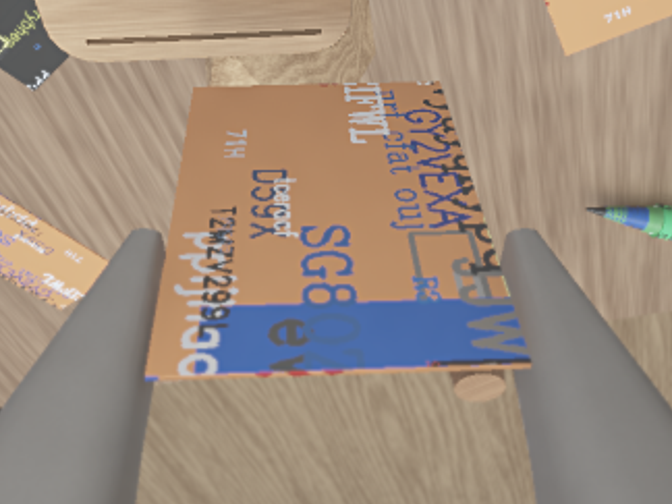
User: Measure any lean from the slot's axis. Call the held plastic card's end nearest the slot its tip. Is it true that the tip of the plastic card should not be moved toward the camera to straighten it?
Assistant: No
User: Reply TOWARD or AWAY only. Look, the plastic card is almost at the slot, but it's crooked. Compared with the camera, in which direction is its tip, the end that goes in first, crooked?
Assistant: AWAY
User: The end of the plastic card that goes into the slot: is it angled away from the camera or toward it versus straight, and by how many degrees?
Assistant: Away from the camera, 11°
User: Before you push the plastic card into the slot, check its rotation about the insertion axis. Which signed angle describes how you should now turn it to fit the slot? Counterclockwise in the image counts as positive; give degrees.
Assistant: +3°
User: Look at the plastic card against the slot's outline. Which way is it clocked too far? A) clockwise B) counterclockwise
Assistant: A
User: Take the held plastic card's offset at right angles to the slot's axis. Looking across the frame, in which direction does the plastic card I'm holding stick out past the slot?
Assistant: To the right.
